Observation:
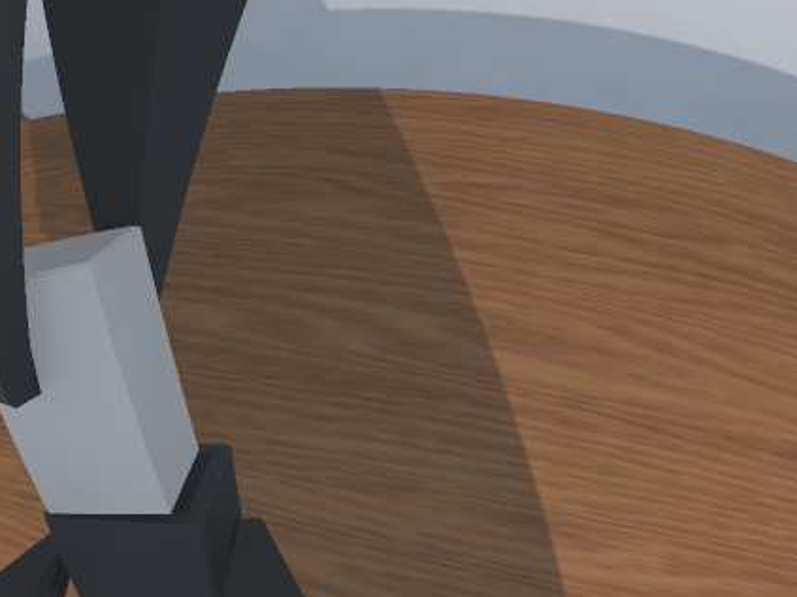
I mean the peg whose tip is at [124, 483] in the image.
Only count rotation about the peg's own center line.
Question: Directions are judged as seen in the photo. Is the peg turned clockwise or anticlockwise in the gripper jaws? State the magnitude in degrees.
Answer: Anticlockwise, 20°

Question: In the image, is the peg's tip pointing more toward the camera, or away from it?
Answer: Away

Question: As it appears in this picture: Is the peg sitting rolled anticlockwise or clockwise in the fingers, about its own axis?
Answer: Anticlockwise

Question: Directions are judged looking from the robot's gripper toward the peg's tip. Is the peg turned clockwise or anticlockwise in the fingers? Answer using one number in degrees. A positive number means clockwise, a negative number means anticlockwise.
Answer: -20
